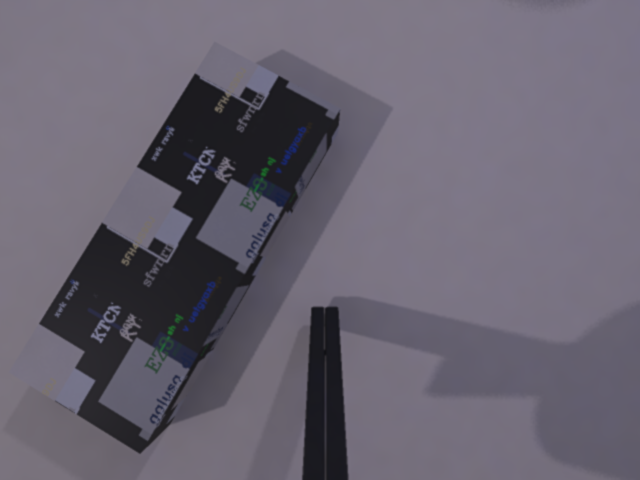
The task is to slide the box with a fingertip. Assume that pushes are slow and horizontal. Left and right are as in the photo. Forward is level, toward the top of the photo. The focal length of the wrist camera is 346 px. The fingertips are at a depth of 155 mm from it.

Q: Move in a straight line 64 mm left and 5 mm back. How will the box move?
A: It slides, and turns clockwise by about 15° (seen from above).

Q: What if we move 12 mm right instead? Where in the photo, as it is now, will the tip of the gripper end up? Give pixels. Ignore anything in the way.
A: [352, 315]

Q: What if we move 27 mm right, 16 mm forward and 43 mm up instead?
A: [407, 283]

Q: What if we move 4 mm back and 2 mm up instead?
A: [324, 325]

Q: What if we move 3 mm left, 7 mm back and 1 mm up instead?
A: [317, 332]
